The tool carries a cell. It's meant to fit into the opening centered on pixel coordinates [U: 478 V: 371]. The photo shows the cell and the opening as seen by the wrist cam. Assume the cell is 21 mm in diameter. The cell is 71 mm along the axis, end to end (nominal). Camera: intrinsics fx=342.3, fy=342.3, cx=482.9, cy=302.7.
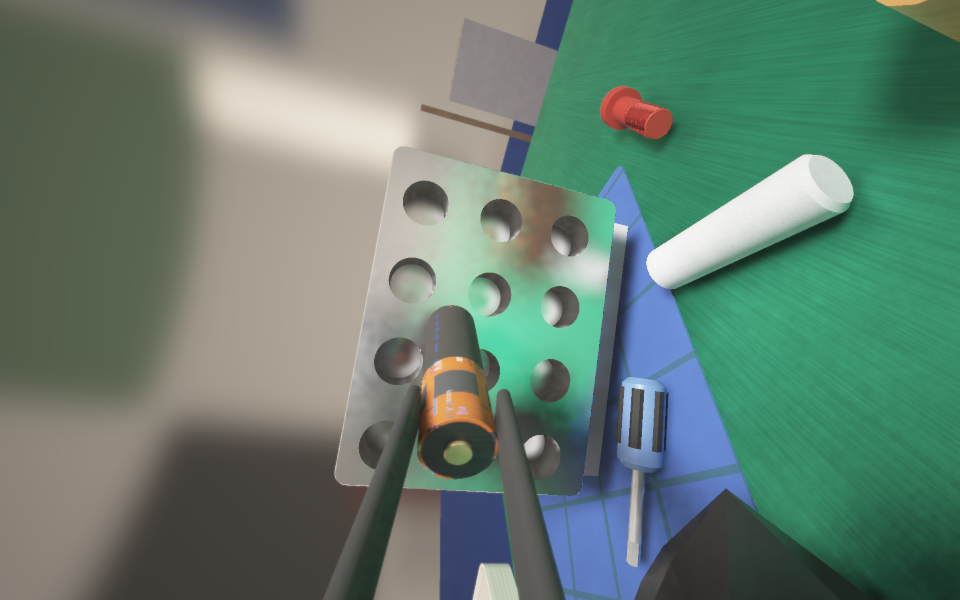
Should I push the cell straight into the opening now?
No. Tilt the cell's tail end 5° to the right and 26° toward the top of the picture, pivoting on its tip. Shift the cell 14.4 mm to the right and 21.5 mm toward the bottom of the picture. Then push it straight in.
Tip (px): (451, 326)
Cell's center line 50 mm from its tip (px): (455, 400)
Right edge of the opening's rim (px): (500, 370)
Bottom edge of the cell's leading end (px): (450, 347)
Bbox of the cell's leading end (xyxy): [427, 304, 474, 346]
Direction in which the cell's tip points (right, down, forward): [-0.11, -0.39, 0.91]

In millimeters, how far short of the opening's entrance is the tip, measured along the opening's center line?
Can't tell exactly from nearly end-on: roughly 0 to 18 mm. A look from the side would help.
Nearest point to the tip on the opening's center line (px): (482, 374)
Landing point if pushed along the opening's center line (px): (448, 326)
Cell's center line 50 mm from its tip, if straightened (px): (473, 328)
